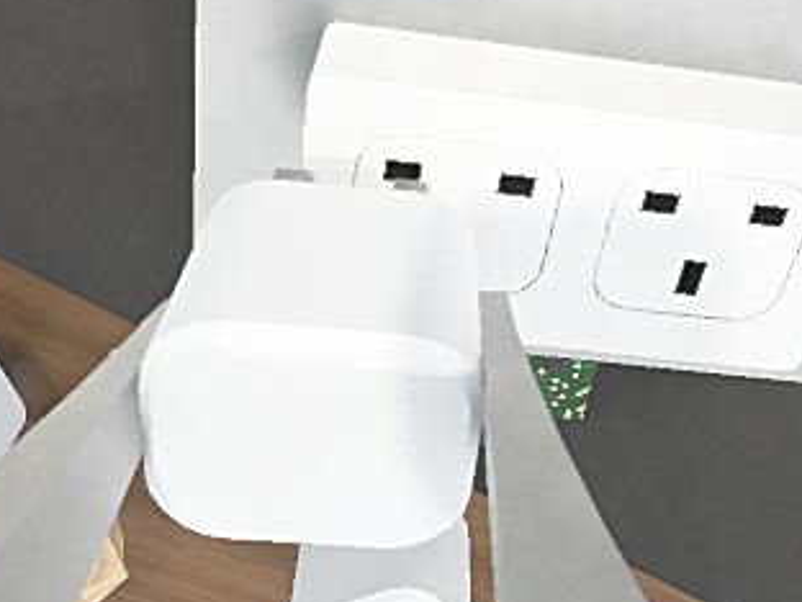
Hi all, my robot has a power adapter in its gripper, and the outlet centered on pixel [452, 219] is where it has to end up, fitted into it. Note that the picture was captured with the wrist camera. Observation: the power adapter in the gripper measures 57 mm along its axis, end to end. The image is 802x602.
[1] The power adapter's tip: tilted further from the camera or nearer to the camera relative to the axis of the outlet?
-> further

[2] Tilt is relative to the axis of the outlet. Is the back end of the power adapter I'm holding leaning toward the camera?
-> Yes.

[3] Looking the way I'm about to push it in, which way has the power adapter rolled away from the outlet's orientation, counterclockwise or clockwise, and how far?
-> Counterclockwise, 2.2°.

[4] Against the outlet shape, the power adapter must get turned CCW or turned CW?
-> CW

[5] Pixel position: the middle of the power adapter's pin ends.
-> (349, 225)

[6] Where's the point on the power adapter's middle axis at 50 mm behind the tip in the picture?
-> (316, 413)

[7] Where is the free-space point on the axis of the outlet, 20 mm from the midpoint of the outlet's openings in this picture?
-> (454, 283)

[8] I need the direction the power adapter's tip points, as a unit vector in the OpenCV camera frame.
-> [-0.02, -0.45, 0.89]

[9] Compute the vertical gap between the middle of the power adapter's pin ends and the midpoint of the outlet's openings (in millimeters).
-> 2 mm

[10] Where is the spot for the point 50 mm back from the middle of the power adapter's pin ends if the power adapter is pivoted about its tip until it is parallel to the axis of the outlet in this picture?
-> (318, 423)

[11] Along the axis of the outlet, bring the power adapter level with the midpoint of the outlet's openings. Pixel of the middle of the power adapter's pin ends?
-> (350, 219)
